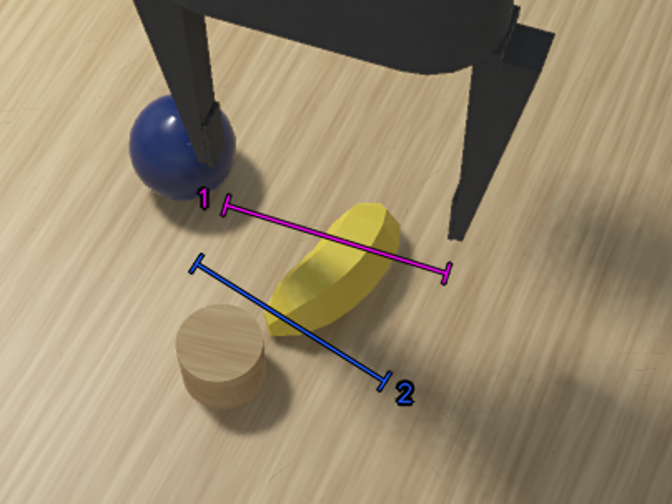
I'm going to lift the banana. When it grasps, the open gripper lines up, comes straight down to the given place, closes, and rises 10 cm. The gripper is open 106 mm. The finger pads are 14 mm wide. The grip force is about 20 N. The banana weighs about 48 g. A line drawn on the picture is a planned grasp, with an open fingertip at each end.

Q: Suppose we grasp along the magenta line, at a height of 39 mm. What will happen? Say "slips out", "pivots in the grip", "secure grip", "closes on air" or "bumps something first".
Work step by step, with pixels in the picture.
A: Open fingertips: (226, 205) and (446, 273)
Way in: clear.
Between the pads: nothing. They close 9 mm short of it.
Answer: closes on air
